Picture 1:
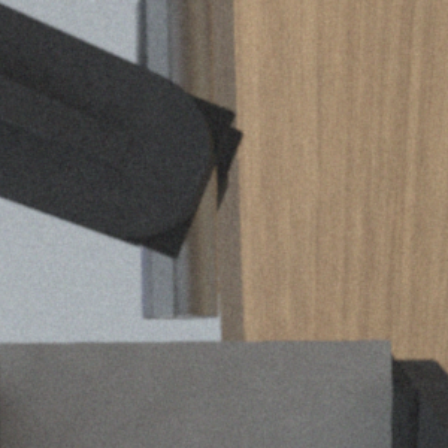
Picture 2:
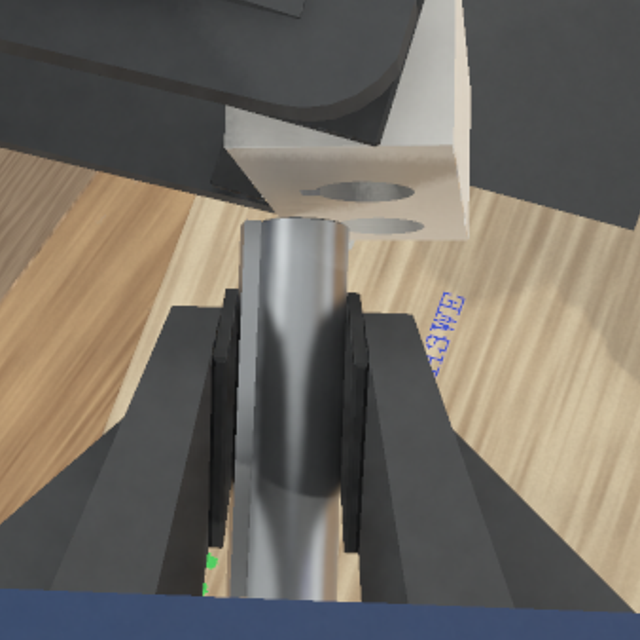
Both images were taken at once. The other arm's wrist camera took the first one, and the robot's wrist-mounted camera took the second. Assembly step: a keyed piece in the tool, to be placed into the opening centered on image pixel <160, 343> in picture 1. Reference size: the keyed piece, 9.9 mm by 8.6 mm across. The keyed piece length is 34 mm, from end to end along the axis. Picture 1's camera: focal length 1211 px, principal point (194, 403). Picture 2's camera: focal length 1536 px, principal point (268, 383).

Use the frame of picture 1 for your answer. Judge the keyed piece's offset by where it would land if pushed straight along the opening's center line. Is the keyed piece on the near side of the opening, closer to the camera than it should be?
Yes
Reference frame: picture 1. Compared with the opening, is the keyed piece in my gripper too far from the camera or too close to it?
It's too close to the camera.
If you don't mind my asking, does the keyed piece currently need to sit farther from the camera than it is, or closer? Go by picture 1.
farther
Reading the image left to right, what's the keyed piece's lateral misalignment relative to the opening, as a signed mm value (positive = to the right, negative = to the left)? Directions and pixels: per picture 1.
+2.3 mm
